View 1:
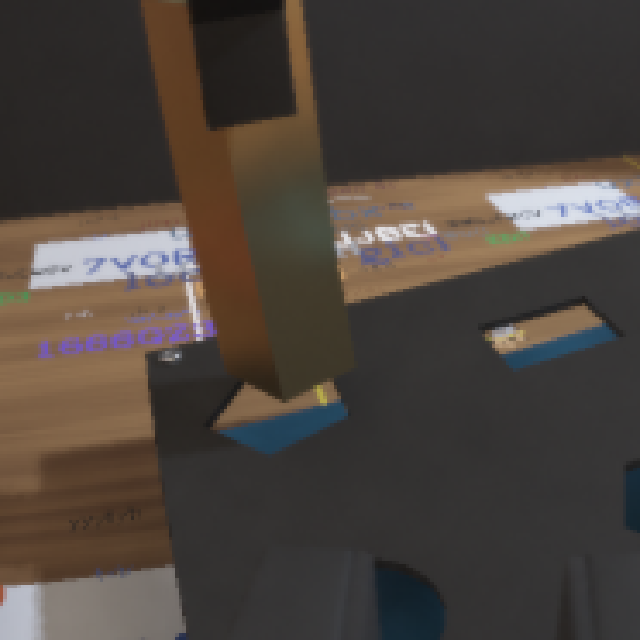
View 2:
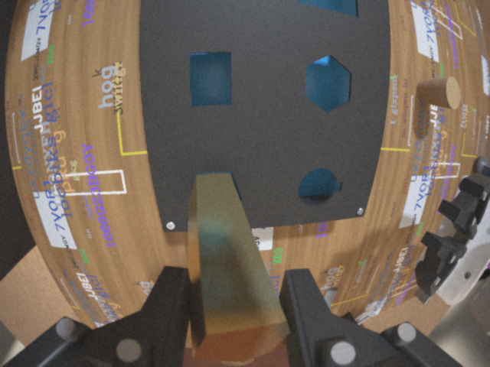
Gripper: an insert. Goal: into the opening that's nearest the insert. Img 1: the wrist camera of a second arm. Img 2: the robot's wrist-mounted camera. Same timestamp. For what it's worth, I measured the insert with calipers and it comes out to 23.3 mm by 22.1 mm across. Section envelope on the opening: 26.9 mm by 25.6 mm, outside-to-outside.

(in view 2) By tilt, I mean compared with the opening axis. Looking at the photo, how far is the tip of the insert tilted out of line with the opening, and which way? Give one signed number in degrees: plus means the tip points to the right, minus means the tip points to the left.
-6°
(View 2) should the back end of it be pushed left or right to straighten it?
left
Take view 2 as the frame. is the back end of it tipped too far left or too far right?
right
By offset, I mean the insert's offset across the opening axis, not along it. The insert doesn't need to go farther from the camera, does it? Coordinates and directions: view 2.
Yes, it does.
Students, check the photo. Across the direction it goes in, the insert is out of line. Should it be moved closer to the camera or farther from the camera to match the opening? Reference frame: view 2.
Farther
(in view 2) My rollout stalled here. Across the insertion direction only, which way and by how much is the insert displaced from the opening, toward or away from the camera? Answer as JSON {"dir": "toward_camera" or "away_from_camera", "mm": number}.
{"dir": "toward_camera", "mm": 5}
